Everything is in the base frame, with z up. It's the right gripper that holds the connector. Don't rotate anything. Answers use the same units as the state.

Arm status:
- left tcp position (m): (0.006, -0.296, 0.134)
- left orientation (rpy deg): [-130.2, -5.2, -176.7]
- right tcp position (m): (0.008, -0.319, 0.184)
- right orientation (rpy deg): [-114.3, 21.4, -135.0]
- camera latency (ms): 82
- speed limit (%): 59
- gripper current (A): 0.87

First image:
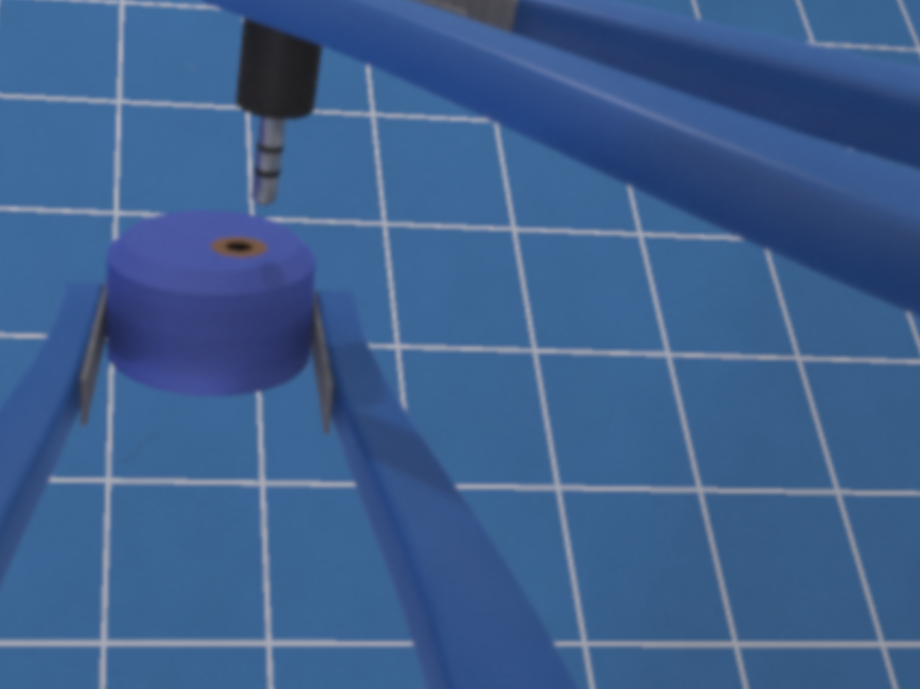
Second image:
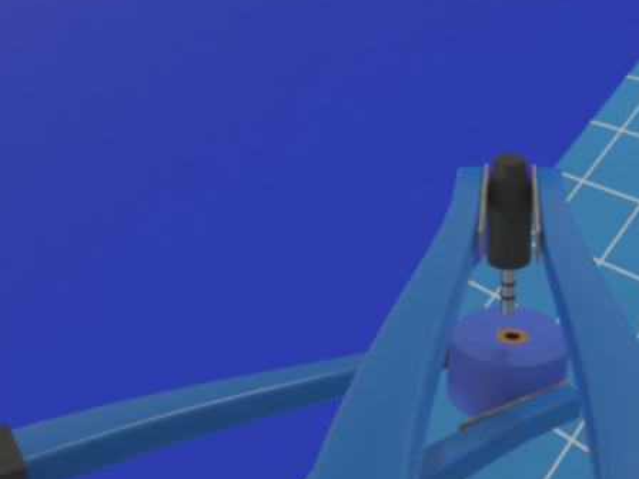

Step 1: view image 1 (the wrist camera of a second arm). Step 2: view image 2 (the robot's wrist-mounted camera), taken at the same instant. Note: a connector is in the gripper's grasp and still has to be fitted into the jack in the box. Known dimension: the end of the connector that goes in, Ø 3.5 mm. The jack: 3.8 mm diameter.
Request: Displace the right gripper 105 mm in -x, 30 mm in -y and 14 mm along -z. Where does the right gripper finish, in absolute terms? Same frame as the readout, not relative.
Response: (-0.097, -0.349, 0.170)
